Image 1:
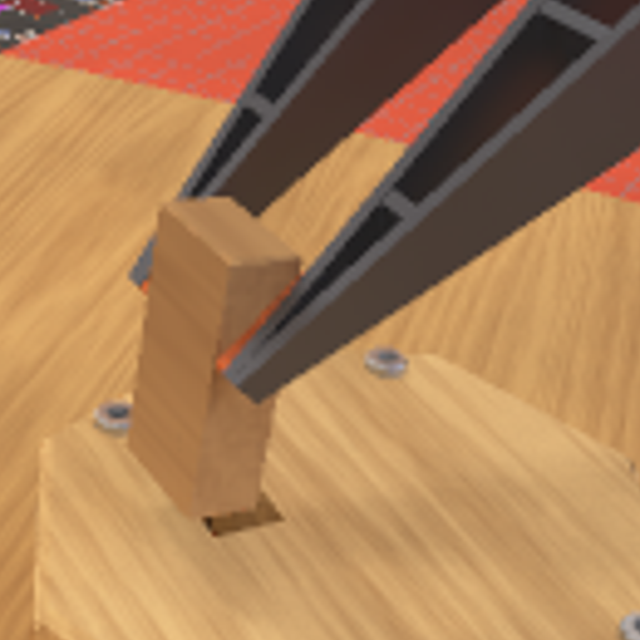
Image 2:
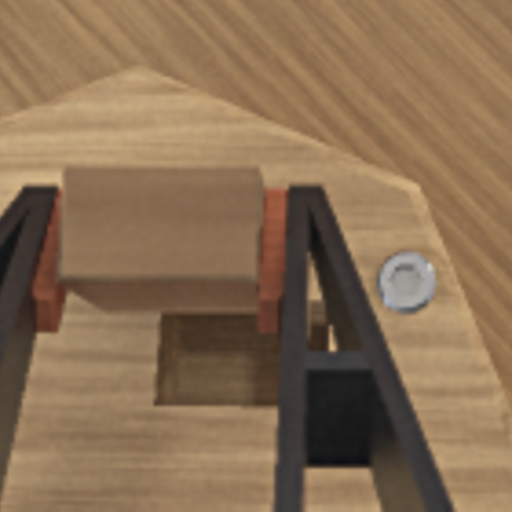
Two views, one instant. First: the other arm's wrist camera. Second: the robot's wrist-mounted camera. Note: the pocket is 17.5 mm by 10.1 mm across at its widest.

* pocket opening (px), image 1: (218, 486)
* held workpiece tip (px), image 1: (189, 479)
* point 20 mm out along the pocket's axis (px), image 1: (235, 355)
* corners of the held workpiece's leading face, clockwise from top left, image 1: (130, 450), (189, 441), (250, 509), (188, 520)
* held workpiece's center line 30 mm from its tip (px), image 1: (226, 253)
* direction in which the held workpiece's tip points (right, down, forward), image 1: [-0.11, 0.85, 0.51]
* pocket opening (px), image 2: (243, 352)
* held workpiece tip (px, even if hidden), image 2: (189, 263)
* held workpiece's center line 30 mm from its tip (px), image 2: (162, 227)
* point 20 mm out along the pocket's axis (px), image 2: (219, 320)
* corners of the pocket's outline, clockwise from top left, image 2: (161, 299), (329, 300), (327, 408), (154, 405)
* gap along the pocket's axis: 7 mm
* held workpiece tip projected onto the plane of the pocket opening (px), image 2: (198, 276)
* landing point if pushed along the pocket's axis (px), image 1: (184, 523)

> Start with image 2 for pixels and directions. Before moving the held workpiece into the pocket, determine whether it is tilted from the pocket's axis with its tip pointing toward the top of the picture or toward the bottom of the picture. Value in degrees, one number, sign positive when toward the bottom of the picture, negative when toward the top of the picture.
-5

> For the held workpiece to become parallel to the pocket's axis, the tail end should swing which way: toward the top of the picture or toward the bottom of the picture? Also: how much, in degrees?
up, 5°

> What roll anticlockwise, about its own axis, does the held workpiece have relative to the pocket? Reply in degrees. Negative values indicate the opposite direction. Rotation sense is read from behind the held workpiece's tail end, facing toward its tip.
1

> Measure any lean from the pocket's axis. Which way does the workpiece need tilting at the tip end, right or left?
Right

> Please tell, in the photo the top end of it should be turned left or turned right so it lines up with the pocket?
left

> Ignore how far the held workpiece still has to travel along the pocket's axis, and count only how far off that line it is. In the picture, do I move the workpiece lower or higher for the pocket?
Move it lower in the picture.

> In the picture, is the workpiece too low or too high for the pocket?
It's too high in the picture.

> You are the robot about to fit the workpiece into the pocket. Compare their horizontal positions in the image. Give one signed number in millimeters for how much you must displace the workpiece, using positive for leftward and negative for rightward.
-5 mm

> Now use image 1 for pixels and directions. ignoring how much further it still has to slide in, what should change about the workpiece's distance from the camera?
make it farther

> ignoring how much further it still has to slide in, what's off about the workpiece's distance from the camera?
it's too close
